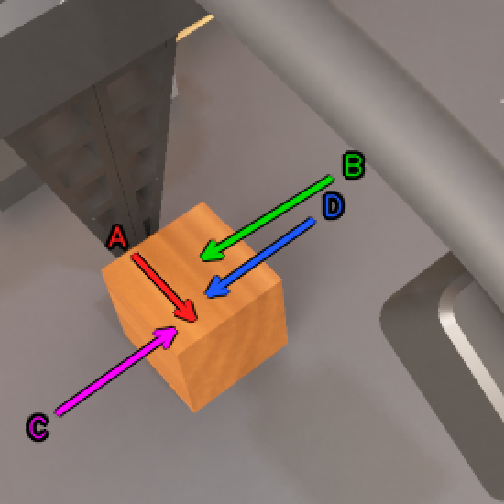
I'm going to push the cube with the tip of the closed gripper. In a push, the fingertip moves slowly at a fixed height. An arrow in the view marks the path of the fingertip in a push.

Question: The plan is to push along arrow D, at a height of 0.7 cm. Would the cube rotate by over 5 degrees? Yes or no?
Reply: Yes
